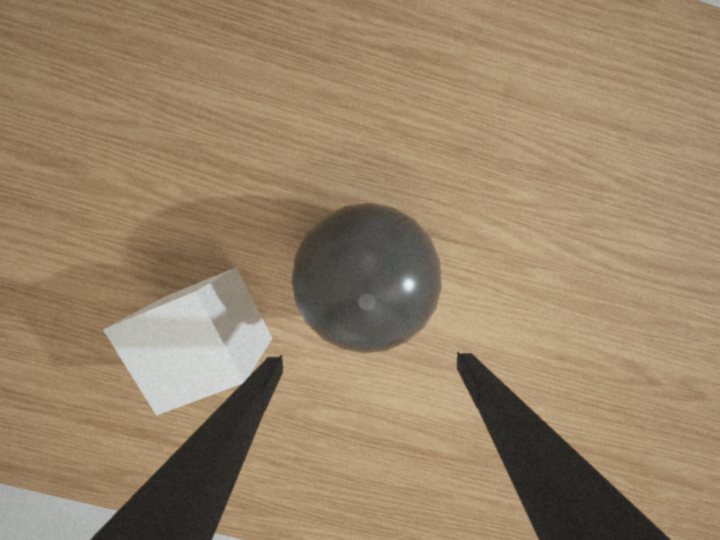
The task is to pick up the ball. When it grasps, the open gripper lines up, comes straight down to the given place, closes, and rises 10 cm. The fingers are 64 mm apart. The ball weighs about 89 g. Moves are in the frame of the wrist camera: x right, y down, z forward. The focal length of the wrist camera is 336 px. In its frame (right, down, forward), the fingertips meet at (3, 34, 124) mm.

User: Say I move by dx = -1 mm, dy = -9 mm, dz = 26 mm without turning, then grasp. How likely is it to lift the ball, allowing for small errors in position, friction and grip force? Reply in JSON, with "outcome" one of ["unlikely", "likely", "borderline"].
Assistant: {"outcome": "borderline"}
